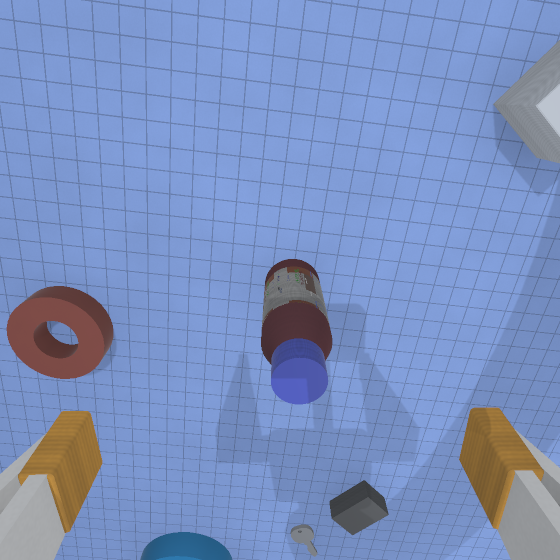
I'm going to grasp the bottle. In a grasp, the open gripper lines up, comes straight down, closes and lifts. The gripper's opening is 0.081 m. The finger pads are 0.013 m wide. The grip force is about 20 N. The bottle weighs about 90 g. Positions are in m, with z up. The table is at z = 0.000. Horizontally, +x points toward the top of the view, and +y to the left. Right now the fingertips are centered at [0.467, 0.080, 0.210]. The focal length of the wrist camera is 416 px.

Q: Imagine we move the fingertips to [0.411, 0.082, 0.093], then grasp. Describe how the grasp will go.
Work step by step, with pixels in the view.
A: Open fingertips: [200, 352] and [352, 351]
Their height above the table: 0.093 m
Way in: clear.
The fingers overlap it by 0.022 m from their tips.
Width at the pads: 0.032 m
Once gripped, the pads press on it about 15° from head-on.
Weight: about 90 g
Center of mass: [294, 318], 0.002 m horizontally from the middle of where it's gripped
The pads can hold that.
Answer: It's held firmly, and lifts cleanly.

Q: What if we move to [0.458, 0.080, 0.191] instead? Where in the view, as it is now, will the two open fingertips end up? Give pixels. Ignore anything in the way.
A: [131, 412] and [428, 410]

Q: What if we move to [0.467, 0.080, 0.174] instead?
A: [145, 347] and [414, 345]
